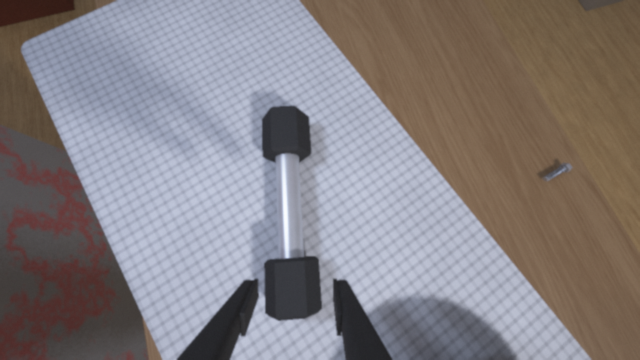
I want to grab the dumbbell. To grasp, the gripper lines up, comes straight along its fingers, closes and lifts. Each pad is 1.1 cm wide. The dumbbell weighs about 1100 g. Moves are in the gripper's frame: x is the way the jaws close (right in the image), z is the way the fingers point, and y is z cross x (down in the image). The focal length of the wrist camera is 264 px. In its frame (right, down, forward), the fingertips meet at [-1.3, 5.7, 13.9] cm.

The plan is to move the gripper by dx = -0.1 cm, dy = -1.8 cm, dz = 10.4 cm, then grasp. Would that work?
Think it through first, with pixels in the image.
Open fingertips: [281, 203] and [324, 203]
Their height above the table: 4.6 cm
Way in: clear.
Between the pads: nothing. They close 1.1 cm short of it.
Answer: No.

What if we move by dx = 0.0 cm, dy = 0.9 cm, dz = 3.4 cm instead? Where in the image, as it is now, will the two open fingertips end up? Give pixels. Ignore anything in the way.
[270, 271] and [329, 271]

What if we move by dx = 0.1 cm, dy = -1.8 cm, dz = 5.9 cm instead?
[277, 219] and [330, 219]
